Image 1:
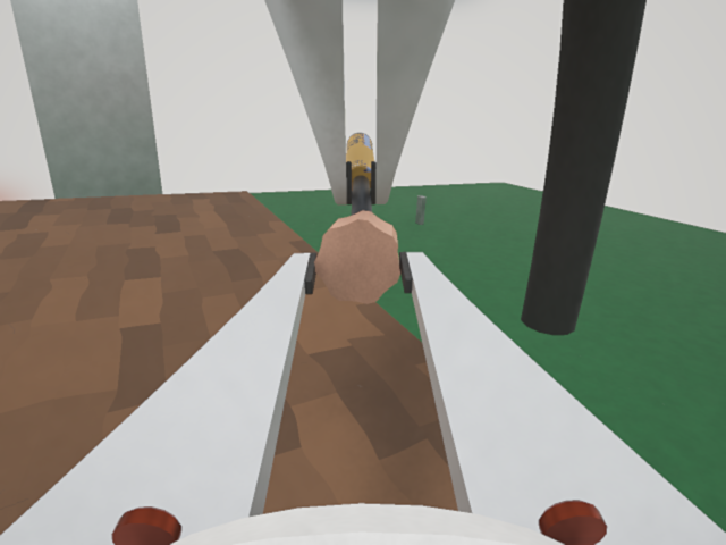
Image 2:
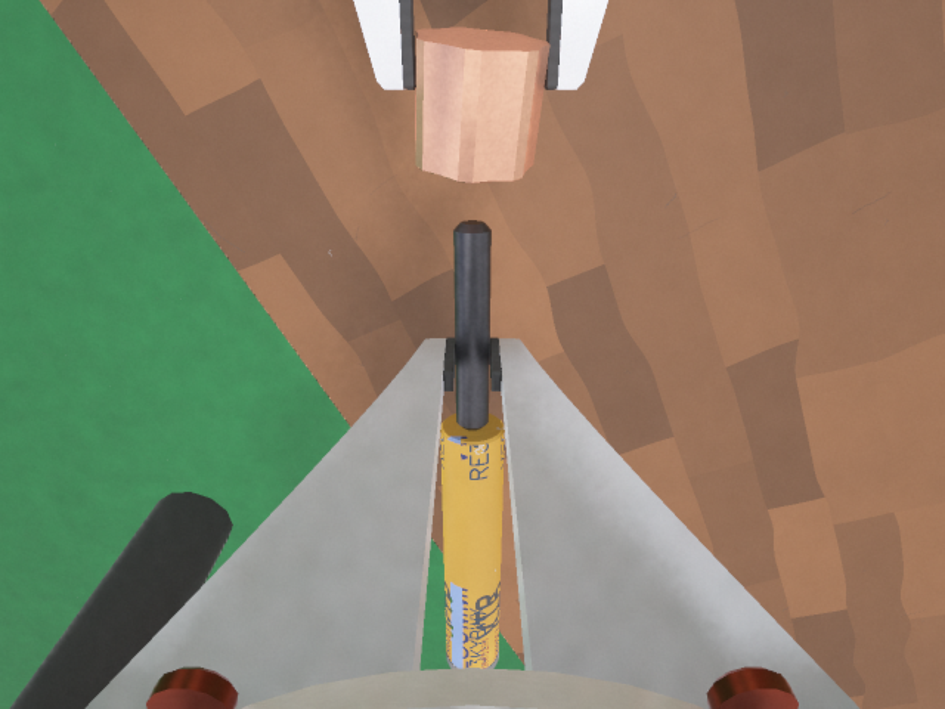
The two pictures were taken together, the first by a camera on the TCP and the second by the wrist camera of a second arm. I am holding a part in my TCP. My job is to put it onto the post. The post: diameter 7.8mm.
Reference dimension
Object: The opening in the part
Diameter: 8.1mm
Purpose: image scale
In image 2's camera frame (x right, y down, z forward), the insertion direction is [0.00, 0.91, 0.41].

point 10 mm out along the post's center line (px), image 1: [362, 234]
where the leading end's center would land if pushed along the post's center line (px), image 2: [472, 218]
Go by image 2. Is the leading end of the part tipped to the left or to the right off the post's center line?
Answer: left
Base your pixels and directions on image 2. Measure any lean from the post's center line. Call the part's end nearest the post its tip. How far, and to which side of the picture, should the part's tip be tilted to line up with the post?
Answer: 4.0° to the right
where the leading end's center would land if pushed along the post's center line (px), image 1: [361, 234]
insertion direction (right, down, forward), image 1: [-0.01, -0.48, 0.88]
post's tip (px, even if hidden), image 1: [362, 223]
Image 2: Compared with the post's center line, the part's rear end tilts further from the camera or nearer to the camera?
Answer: nearer
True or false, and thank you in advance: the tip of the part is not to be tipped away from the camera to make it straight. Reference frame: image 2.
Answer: True
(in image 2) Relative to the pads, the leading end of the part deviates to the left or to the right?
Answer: left
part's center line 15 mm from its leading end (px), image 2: [478, 80]
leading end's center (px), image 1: [362, 248]
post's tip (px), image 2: [472, 222]
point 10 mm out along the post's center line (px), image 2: [472, 170]
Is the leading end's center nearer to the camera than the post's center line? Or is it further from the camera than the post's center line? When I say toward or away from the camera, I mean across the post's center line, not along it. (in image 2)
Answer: further
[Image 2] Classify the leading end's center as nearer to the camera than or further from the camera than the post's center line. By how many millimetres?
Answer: 4.3 mm further
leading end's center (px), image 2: [472, 162]
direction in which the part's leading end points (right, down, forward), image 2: [-0.07, 0.79, 0.61]
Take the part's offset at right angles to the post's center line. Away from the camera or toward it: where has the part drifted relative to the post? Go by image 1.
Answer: Away from it
